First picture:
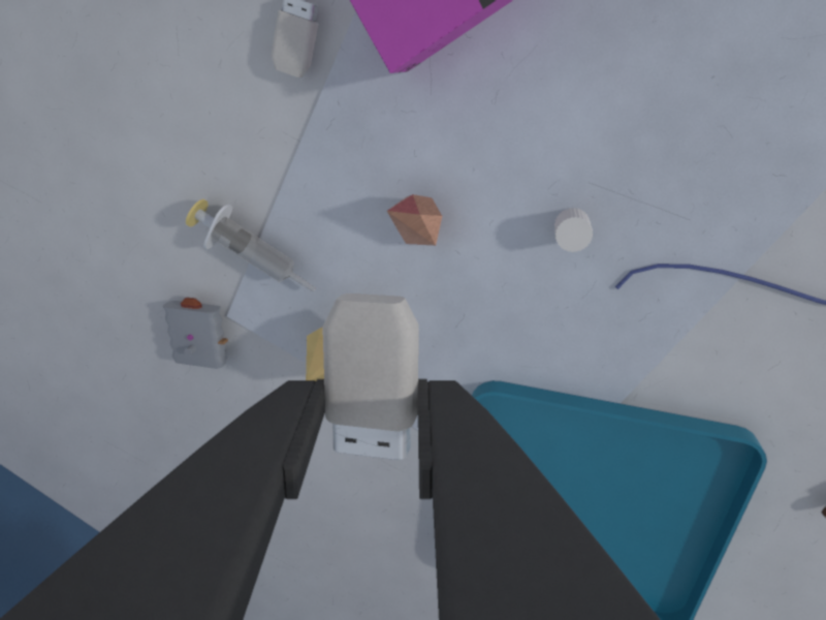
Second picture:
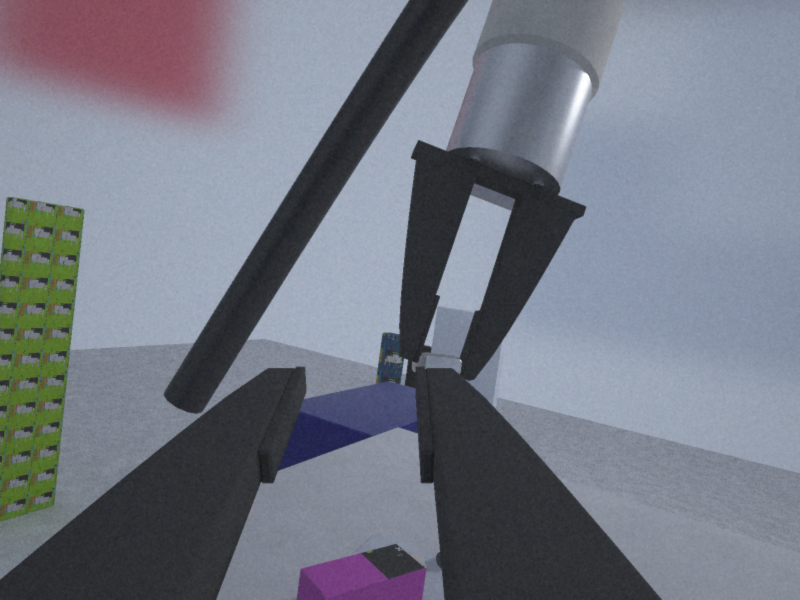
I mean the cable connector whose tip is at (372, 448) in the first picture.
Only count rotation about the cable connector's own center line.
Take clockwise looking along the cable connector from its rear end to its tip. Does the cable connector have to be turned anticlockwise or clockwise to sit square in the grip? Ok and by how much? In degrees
Anticlockwise, 12°
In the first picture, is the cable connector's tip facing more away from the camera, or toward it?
Away
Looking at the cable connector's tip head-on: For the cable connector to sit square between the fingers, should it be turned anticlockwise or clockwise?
Clockwise
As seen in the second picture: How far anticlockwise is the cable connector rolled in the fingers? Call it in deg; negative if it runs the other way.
+12
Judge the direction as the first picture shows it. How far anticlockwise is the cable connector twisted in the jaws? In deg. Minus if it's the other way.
-12
